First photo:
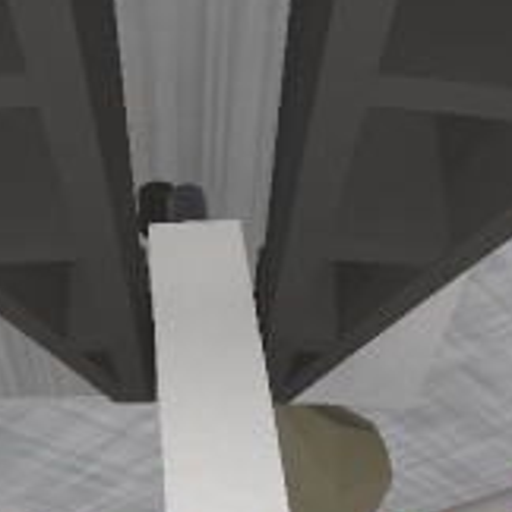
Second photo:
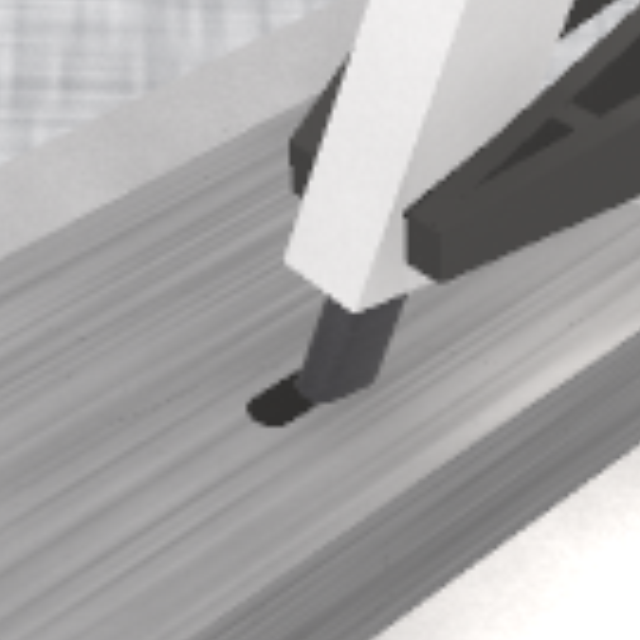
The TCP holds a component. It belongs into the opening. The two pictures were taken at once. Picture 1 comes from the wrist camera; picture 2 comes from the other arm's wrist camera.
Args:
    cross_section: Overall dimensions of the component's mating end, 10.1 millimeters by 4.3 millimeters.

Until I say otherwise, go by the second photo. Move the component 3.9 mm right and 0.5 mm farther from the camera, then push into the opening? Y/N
No. That move goes the wrong way. Tilt the component's tail end 11° left and 7° closer to the camera, pivoting on its leading end. Shift the component 3.9 mm left and 0.5 mm farther from the camera. Then guide it straight in.
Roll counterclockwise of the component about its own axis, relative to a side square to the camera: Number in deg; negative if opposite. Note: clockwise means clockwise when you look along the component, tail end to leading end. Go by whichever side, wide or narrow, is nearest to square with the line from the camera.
-30
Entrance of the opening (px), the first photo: (158, 211)
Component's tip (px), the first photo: (187, 217)
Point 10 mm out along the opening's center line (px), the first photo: (156, 272)
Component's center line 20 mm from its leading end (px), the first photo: (199, 323)
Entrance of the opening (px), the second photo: (293, 396)
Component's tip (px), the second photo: (335, 382)
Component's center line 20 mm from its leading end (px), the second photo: (397, 210)
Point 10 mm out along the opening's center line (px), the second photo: (302, 317)
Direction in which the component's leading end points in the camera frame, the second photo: [-0.27, 0.78, 0.57]
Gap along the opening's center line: 2.9 mm
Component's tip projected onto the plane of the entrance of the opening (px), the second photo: (332, 405)
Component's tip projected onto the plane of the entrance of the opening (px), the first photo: (187, 200)
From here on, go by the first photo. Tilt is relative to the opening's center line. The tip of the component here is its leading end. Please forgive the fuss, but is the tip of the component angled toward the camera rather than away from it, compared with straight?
No
